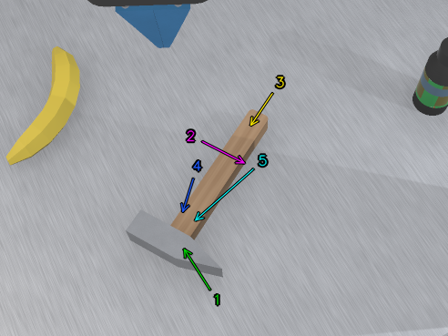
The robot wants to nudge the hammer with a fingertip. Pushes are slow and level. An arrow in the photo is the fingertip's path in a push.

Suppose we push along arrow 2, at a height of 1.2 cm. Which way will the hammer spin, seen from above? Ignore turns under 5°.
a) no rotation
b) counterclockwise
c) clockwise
c
